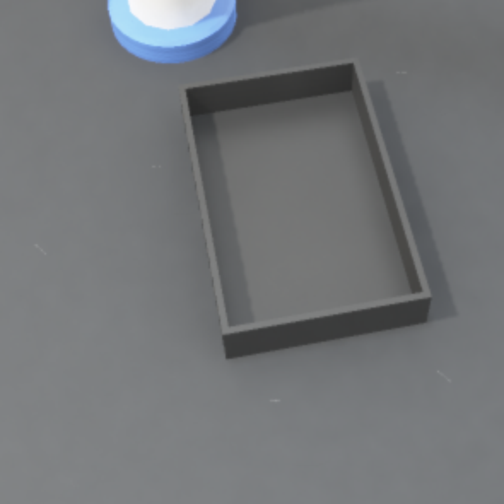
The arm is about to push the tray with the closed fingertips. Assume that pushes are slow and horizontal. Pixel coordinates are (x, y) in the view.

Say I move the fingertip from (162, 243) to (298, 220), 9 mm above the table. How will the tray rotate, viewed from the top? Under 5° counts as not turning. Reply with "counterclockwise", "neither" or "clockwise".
counterclockwise
